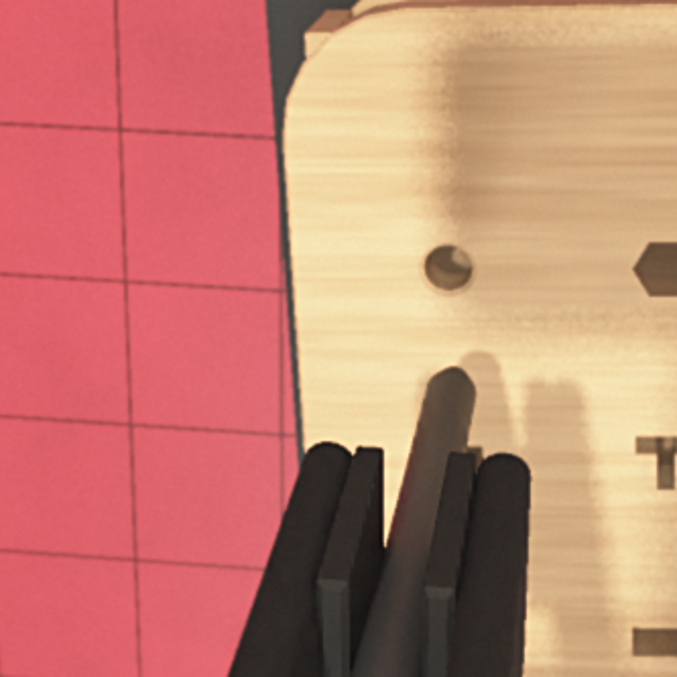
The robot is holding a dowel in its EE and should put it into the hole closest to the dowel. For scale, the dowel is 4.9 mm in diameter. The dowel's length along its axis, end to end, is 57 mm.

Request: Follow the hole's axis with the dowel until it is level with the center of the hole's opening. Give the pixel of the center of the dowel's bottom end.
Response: [468, 320]
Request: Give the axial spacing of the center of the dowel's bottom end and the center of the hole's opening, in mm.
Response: 16 mm
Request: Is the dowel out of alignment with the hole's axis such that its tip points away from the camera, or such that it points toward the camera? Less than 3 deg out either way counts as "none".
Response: none
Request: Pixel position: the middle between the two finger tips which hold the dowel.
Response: [416, 560]
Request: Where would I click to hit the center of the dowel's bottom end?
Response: [454, 379]
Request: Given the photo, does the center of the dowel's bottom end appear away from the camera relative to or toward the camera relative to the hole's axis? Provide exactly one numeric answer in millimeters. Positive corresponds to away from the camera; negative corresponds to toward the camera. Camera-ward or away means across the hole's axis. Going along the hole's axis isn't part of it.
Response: 5
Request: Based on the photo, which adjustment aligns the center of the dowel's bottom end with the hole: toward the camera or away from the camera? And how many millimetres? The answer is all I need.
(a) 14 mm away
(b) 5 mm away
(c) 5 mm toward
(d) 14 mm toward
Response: c
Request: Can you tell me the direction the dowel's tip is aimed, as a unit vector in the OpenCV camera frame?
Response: [0.08, -0.28, 0.96]
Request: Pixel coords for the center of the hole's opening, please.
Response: [447, 269]
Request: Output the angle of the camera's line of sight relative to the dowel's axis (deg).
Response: 25 deg
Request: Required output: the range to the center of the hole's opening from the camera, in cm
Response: 16.5 cm
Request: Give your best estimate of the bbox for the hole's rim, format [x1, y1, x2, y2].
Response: [423, 246, 471, 292]
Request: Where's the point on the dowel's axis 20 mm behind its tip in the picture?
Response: [432, 477]
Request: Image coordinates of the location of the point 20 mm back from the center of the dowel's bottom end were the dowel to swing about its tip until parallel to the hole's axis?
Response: [431, 476]
